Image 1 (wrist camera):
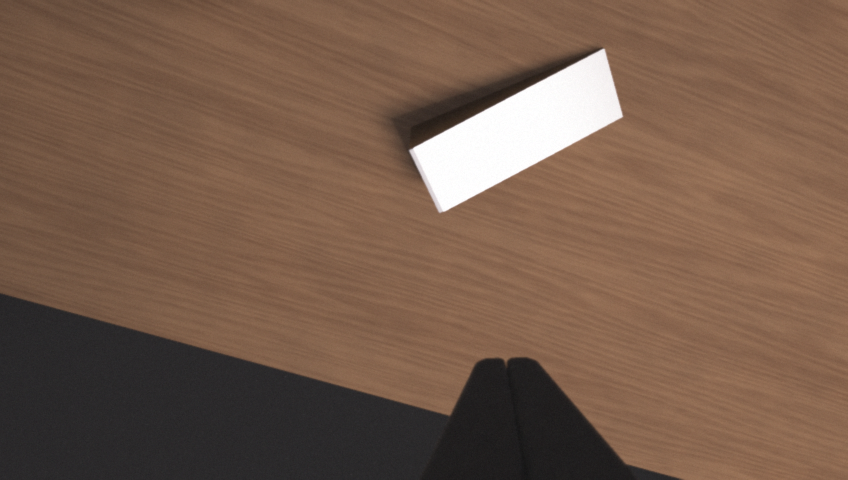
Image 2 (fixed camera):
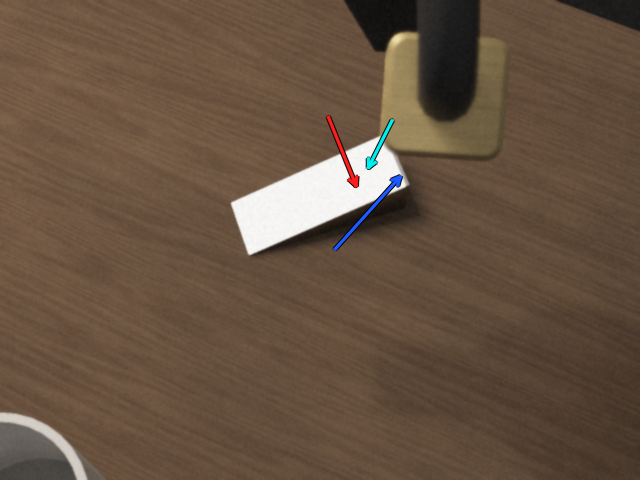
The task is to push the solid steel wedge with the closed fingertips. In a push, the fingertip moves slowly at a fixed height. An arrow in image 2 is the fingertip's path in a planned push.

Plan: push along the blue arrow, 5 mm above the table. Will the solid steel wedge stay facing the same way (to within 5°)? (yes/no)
no

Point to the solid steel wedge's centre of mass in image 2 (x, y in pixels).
(339, 192)
